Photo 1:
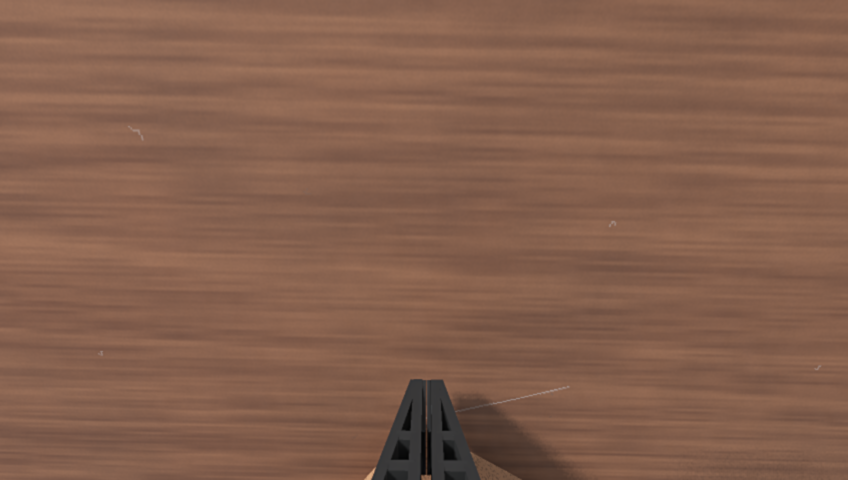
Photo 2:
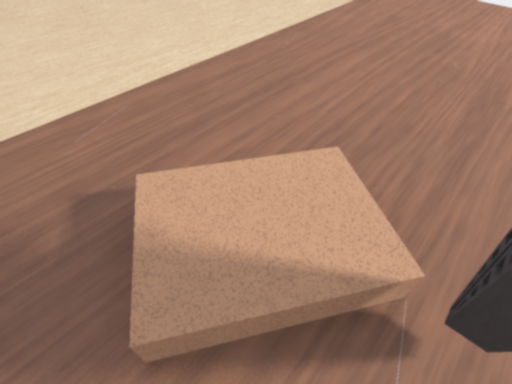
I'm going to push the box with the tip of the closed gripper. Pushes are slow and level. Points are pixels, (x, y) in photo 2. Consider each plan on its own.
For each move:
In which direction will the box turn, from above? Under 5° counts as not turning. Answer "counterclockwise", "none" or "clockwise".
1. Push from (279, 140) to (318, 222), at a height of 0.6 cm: clockwise
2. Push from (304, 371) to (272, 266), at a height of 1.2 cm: none
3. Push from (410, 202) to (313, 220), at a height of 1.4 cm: none
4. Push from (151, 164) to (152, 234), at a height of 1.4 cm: counterclockwise
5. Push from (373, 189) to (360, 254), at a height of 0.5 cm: clockwise
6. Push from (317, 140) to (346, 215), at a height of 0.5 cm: clockwise
